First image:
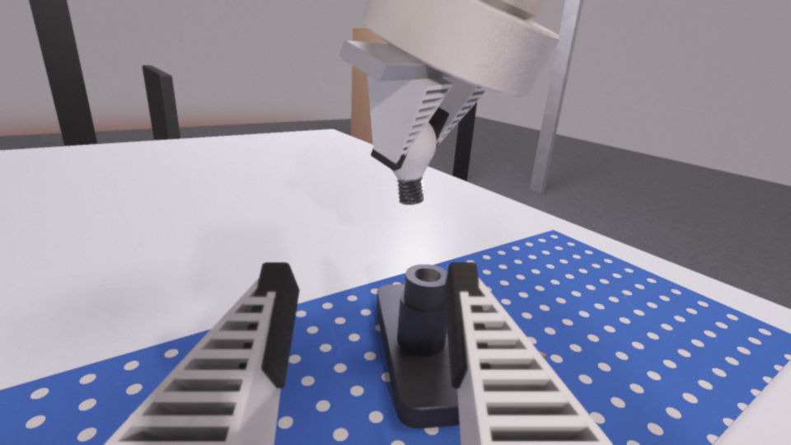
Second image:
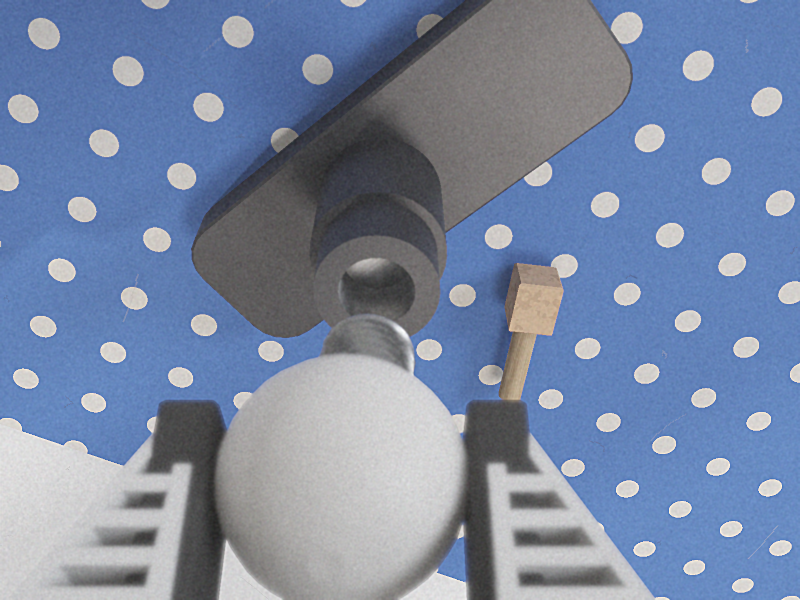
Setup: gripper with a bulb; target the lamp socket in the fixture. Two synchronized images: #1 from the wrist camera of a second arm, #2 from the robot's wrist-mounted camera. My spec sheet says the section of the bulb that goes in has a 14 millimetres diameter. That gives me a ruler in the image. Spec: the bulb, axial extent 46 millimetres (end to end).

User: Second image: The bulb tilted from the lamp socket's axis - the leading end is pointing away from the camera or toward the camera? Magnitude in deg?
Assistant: 6.8° away
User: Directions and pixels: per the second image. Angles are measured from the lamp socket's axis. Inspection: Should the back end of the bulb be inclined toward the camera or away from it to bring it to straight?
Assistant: The back end should be inclined 6.8° away from the camera.
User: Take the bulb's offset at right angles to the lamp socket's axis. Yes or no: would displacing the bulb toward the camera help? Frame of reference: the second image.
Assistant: No
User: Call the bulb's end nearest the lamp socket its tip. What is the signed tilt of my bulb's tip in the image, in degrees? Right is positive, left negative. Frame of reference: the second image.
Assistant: 4.1°
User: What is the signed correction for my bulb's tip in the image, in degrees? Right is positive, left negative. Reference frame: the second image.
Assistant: -4.1°
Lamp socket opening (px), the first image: [427, 274]
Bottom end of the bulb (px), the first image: [411, 201]
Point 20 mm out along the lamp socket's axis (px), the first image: [430, 242]
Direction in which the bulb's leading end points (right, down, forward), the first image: [0.08, 0.93, 0.37]
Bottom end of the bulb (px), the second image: [369, 354]
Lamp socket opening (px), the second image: [376, 292]
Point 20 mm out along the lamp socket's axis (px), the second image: [374, 351]
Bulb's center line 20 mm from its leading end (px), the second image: [354, 427]
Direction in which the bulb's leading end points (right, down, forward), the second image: [0.06, -0.41, 0.91]
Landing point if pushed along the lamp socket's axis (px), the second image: [375, 229]
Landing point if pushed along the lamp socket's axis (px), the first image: [406, 267]
